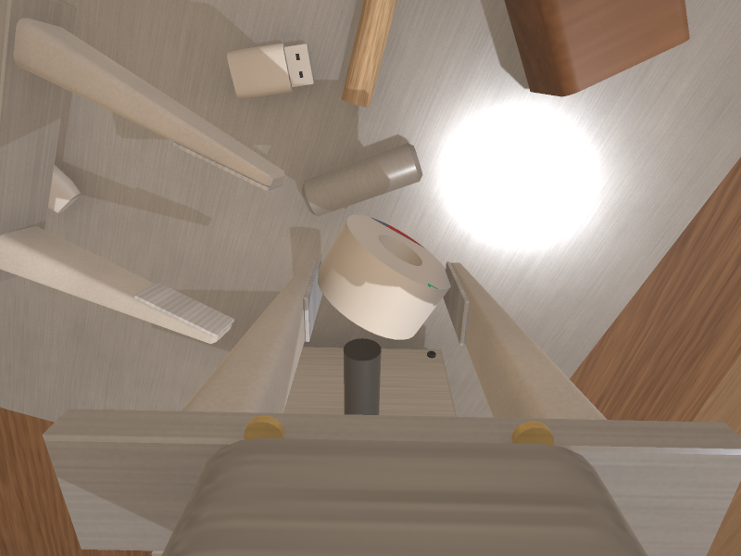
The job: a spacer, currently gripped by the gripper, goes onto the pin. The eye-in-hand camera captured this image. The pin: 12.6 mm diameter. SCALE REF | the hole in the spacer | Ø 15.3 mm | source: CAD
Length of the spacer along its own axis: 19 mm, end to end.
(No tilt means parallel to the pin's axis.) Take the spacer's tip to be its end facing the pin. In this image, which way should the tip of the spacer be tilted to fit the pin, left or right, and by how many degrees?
Right, 29 degrees
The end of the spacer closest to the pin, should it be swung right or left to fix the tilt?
It should be swung right.
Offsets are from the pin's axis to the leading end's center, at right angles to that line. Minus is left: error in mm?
1.6 mm
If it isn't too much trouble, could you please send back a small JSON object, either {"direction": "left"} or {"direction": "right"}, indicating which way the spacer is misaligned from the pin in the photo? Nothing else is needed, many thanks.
{"direction": "right"}
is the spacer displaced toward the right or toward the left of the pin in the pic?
toward the right
